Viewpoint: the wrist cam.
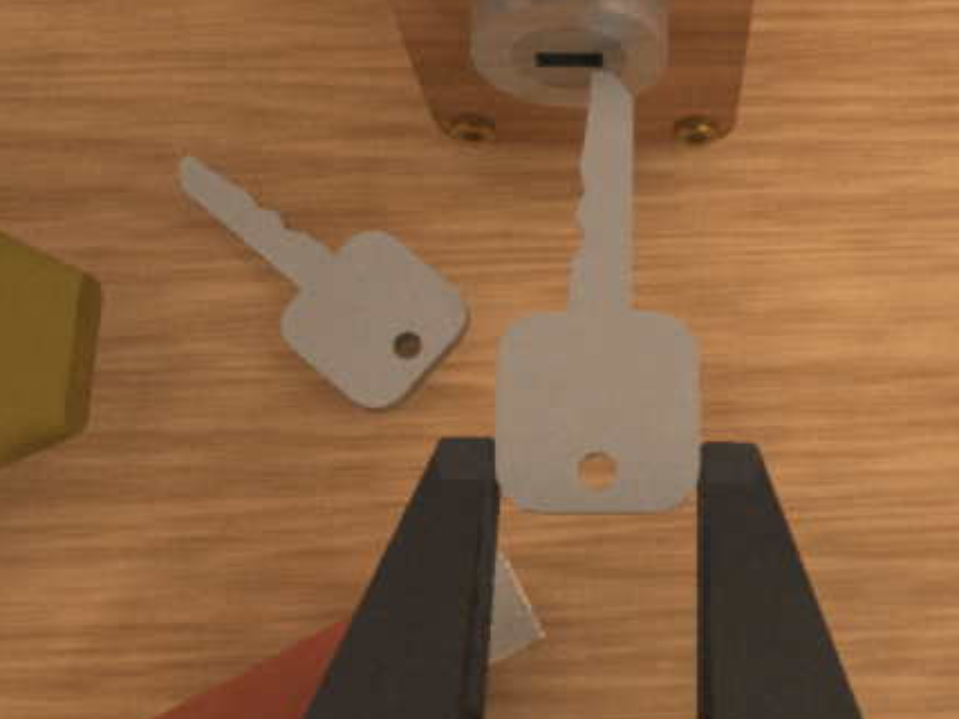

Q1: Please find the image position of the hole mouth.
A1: (569, 59)
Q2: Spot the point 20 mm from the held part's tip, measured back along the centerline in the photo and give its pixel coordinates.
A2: (600, 253)
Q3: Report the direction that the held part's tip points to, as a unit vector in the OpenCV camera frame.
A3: [0.00, -0.99, 0.15]
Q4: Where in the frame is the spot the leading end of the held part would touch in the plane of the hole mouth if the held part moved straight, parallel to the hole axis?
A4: (601, 62)
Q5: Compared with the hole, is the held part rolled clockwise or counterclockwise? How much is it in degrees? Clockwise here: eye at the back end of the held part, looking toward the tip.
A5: 1 degree clockwise
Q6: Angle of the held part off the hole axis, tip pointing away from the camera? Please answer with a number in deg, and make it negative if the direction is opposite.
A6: -4
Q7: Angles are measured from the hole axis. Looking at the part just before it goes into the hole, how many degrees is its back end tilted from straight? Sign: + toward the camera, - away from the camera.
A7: -4°
